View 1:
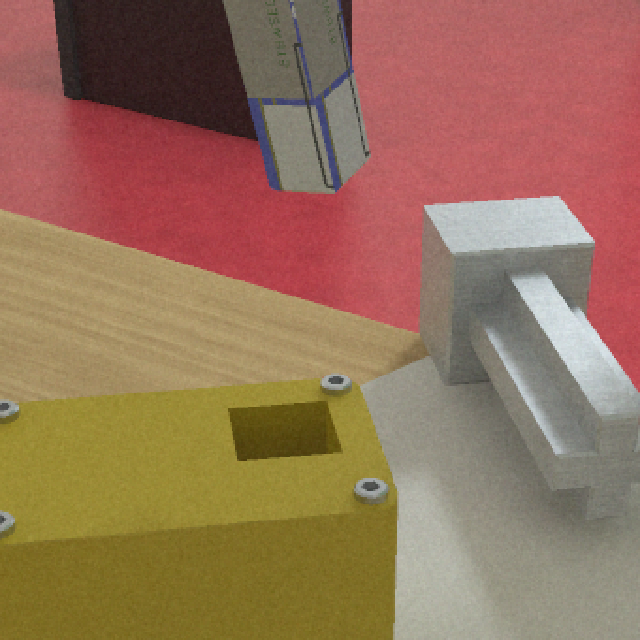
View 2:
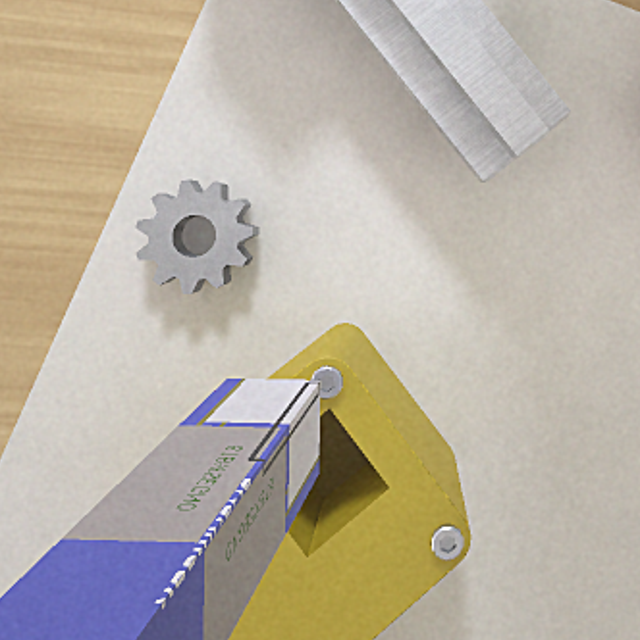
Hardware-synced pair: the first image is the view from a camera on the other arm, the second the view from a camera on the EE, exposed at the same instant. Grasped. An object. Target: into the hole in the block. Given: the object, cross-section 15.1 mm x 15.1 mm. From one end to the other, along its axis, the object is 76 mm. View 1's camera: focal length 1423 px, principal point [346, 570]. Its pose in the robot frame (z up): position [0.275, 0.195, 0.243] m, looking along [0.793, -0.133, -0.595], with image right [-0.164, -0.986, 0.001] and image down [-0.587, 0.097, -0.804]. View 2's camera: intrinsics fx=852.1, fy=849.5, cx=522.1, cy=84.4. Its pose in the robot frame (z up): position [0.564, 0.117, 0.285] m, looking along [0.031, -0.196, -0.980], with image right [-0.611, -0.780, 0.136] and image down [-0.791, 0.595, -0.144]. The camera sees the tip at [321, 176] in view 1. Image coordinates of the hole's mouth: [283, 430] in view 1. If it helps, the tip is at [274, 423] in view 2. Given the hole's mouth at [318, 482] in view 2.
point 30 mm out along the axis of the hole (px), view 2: [302, 534]
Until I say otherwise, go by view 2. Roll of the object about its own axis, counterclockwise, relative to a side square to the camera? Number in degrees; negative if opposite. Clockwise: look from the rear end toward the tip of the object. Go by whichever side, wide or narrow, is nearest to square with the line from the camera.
36
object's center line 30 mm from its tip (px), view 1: [288, 28]
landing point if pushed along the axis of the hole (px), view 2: [306, 371]
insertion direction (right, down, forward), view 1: [0.00, 0.80, 0.60]
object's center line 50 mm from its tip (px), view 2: [128, 616]
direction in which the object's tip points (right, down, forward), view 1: [0.20, 0.75, 0.63]
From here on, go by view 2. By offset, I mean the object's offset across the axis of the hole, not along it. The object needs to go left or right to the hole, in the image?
Right
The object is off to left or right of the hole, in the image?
Left
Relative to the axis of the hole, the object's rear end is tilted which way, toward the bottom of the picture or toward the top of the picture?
down
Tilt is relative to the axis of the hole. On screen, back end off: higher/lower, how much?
Lower, 9°
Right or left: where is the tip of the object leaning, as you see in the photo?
right
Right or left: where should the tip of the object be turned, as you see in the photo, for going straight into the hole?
left
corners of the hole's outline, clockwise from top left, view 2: [245, 475], [329, 408], [389, 487], [307, 557]
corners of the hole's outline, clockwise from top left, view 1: [227, 408], [326, 400], [342, 452], [237, 461]
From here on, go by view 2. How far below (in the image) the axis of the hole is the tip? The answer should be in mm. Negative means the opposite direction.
-23
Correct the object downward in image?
Yes
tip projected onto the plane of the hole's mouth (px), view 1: [323, 379]
